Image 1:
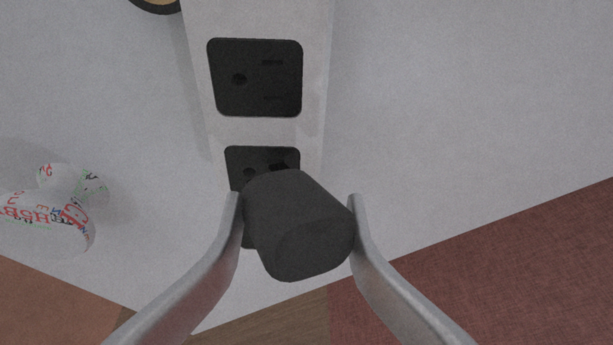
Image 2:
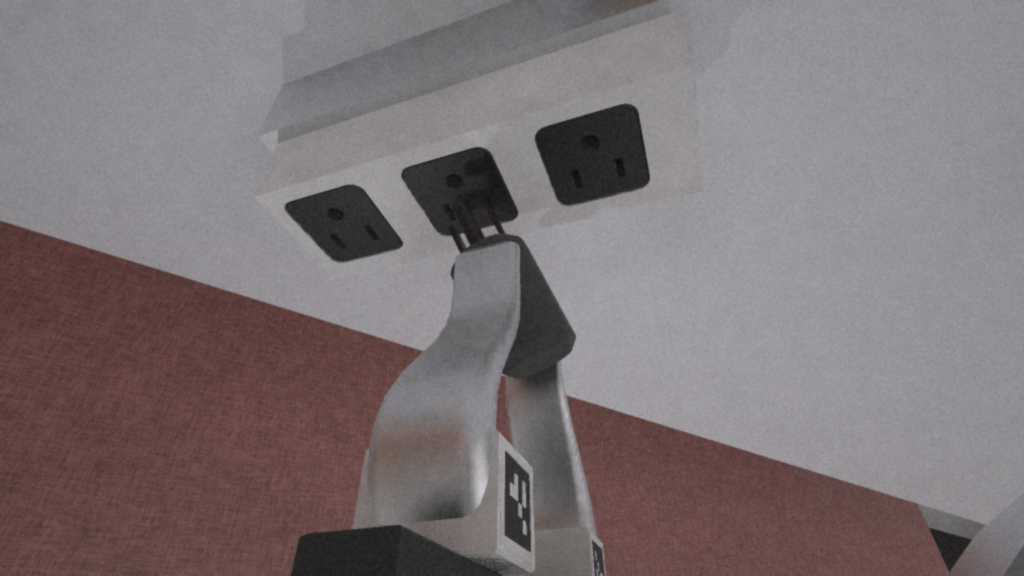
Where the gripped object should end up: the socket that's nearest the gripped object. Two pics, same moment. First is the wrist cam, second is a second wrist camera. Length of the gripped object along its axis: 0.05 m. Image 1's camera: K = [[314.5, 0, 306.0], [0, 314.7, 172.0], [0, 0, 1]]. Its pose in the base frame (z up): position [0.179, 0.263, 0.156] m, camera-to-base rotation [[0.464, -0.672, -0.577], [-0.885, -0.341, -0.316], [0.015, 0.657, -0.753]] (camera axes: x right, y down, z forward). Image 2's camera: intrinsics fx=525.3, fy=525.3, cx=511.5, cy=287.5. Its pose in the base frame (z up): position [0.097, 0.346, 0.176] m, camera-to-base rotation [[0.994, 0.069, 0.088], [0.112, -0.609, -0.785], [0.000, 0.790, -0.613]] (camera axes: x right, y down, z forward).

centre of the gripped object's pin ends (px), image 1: [264, 181]
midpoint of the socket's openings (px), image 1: [263, 172]
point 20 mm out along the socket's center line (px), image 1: [259, 208]
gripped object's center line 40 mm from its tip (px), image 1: [302, 231]
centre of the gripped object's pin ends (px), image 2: [465, 212]
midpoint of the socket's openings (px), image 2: [461, 195]
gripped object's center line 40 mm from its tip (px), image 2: [525, 330]
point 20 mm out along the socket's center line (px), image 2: [457, 244]
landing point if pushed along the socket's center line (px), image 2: [467, 197]
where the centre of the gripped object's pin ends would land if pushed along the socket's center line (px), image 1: [266, 170]
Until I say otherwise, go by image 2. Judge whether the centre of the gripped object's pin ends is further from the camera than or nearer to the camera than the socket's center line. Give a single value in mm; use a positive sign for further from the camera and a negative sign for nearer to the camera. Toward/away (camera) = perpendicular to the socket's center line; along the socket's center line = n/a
0.4
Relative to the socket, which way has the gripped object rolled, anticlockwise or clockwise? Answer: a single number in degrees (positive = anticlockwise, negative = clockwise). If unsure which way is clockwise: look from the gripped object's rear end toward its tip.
0.0
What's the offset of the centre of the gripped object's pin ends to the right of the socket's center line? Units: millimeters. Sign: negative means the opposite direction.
1.6
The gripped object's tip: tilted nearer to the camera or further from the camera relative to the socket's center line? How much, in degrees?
nearer, 11.6 degrees
